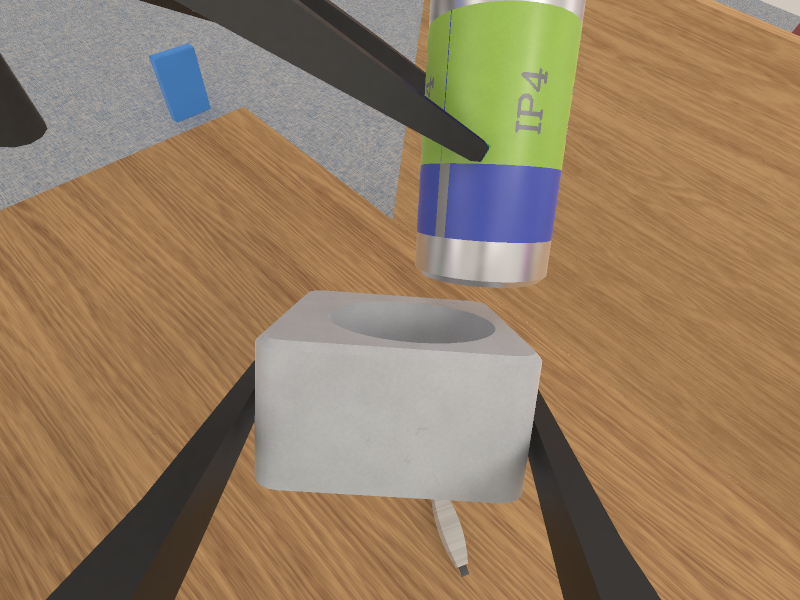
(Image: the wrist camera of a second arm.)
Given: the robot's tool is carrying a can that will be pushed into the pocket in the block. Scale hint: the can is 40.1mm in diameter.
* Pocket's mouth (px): (411, 318)
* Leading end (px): (478, 274)
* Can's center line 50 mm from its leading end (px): (495, 100)
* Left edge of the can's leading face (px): (421, 270)
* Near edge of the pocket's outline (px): (401, 341)
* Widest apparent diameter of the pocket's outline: 167 px
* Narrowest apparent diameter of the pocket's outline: 40 px
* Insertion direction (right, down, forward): [-0.07, 0.98, 0.20]
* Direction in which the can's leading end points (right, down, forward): [-0.05, 0.96, 0.27]
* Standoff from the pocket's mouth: 11.9 mm
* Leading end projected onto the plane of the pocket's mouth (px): (474, 311)
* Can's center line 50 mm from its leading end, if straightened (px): (497, 103)
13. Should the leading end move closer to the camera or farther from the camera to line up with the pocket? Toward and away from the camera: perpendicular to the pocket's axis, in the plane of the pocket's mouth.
Closer
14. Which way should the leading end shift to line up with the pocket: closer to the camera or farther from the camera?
Closer
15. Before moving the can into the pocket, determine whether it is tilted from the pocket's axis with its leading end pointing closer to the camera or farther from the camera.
Farther
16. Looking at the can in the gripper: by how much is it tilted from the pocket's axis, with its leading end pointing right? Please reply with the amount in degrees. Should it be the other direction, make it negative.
+1
